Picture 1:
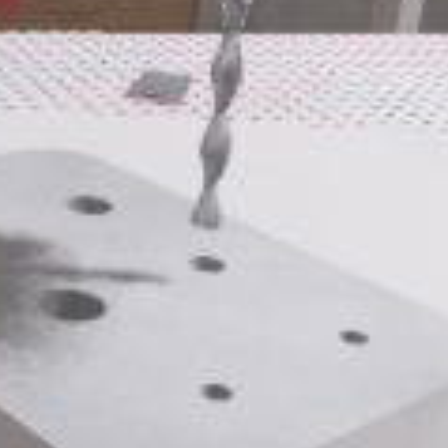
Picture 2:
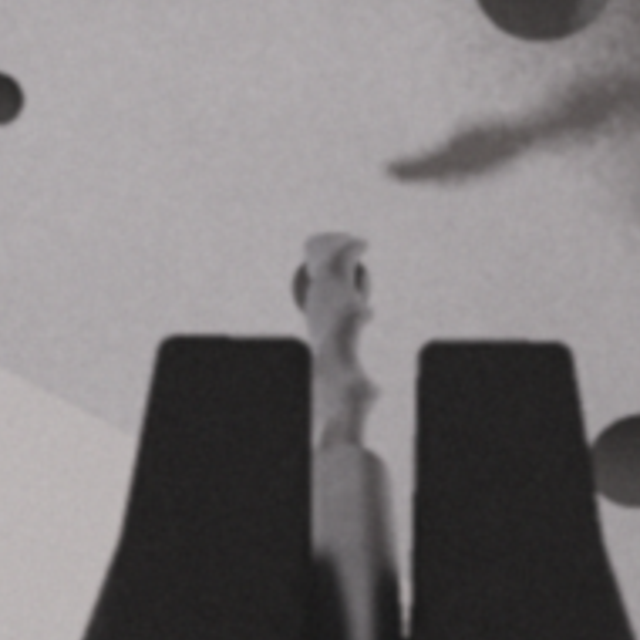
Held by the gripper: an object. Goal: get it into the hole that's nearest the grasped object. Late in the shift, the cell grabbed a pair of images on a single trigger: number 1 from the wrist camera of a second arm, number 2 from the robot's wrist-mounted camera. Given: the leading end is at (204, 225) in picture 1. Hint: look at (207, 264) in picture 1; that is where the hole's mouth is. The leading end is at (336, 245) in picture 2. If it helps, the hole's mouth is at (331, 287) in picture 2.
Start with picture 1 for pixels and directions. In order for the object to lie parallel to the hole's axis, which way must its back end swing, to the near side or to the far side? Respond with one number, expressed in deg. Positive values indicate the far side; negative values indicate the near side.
0

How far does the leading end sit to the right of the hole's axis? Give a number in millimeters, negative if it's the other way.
-1.1

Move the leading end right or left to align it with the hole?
right

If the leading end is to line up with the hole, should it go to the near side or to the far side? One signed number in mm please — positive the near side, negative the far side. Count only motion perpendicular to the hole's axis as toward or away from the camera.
-6.3

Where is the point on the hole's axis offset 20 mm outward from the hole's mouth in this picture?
(226, 129)

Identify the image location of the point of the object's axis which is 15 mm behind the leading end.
(219, 118)

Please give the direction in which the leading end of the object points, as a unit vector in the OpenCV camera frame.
[-0.09, 0.92, 0.37]

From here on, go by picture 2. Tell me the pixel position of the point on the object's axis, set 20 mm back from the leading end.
(344, 387)

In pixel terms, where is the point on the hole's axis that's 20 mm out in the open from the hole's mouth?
(338, 424)

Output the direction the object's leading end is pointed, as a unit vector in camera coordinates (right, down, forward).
[-0.02, -0.39, 0.92]

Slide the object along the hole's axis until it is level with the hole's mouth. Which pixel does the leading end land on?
(333, 198)

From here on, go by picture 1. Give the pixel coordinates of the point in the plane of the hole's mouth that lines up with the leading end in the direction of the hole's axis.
(197, 281)
